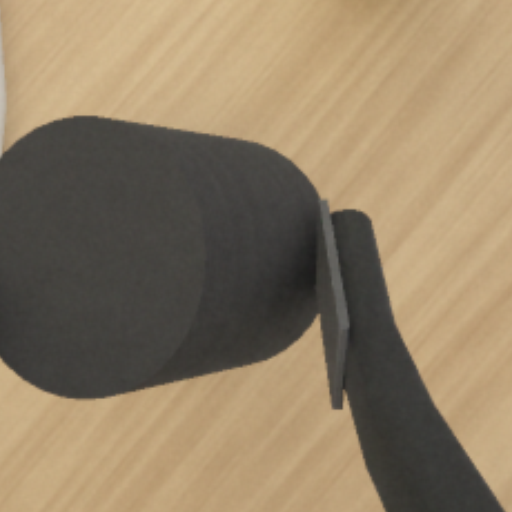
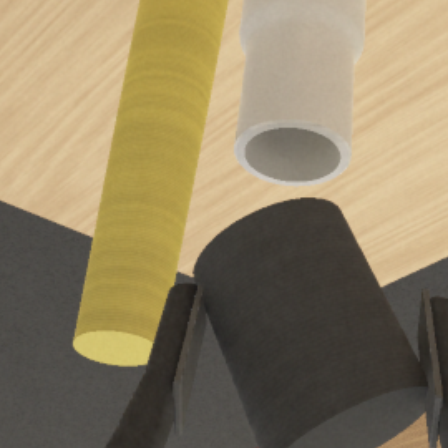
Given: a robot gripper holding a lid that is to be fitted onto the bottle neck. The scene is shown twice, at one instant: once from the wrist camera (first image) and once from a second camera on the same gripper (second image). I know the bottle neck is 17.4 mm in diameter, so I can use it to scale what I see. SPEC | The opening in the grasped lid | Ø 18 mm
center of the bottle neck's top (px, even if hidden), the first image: (204, 250)
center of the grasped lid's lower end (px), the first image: (228, 251)
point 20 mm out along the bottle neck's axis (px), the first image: (205, 257)
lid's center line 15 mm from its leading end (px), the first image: (155, 253)
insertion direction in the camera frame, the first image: [0.01, 0.08, 1.00]
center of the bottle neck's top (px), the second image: (292, 155)
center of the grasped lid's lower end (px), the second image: (268, 245)
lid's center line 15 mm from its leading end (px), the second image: (312, 342)
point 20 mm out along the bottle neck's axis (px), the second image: (282, 280)
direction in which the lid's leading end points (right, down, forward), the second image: [-0.41, -0.72, 0.56]
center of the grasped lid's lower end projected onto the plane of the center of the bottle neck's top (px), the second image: (277, 156)
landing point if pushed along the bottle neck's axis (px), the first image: (225, 246)
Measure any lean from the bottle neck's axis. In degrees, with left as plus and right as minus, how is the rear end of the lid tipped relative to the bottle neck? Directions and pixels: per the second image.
-26°
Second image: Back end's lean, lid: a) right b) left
a
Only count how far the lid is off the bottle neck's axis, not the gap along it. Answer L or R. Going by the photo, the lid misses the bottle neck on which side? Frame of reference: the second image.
L
